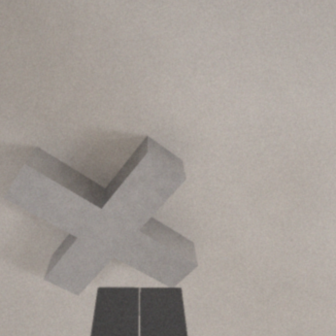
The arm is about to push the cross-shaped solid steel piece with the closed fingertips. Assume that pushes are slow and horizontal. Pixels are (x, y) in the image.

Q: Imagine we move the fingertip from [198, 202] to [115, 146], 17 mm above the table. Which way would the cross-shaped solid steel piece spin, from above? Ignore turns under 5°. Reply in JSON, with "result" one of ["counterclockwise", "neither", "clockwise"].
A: {"result": "counterclockwise"}
